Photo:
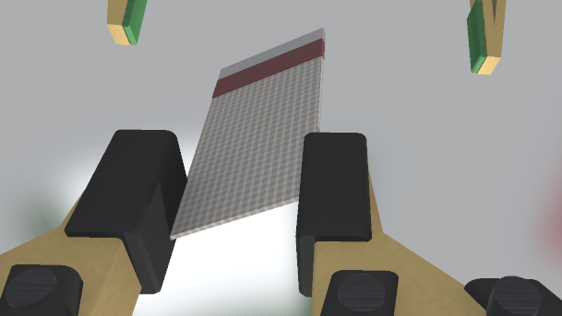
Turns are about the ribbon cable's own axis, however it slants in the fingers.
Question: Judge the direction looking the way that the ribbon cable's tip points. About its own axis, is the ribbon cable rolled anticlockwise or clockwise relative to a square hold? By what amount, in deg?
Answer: 24° anticlockwise

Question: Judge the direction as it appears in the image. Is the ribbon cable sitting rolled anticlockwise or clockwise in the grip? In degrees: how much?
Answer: 24° anticlockwise

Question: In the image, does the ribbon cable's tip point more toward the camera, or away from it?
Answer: away

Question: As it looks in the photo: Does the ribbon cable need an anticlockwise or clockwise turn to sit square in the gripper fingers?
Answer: clockwise
